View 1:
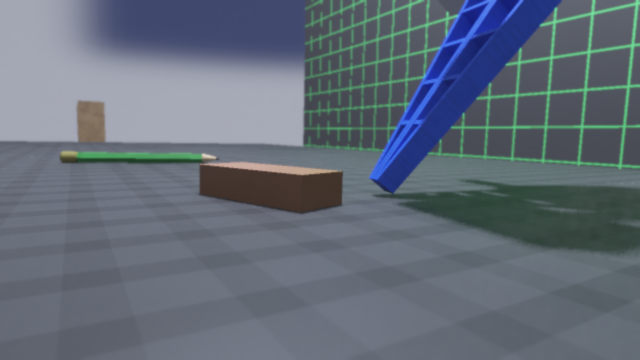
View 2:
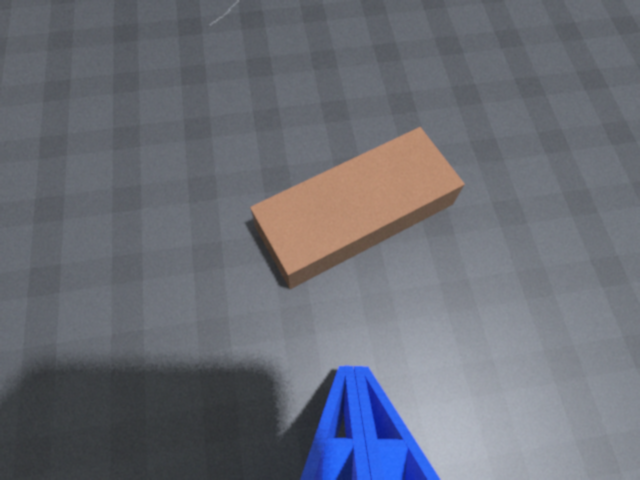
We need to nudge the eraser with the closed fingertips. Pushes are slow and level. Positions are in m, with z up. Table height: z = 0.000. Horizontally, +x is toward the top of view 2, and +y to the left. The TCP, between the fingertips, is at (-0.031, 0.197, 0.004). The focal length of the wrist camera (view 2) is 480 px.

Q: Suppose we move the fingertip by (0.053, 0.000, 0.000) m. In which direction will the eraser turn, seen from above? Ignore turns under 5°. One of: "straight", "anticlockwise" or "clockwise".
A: clockwise
